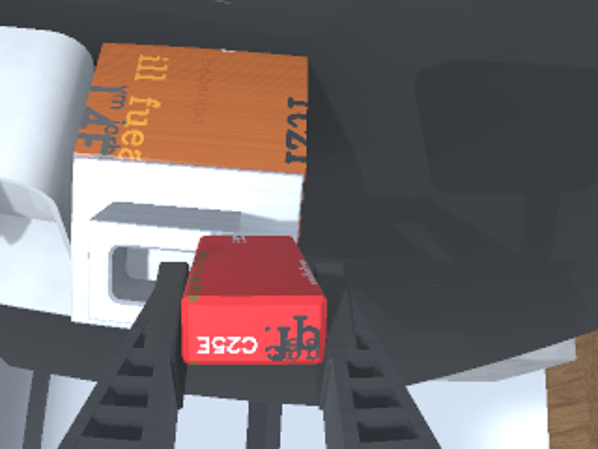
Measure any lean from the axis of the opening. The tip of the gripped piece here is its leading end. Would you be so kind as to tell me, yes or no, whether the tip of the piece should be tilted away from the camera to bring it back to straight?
No

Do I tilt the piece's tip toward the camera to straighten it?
Yes.

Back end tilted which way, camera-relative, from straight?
Toward the camera.

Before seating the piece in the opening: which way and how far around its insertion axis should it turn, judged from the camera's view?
clockwise 4°

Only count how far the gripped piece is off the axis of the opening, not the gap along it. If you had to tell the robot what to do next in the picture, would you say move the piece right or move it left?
I'd say move it left.

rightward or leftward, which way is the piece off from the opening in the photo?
rightward

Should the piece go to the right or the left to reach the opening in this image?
The left

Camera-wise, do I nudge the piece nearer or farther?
farther
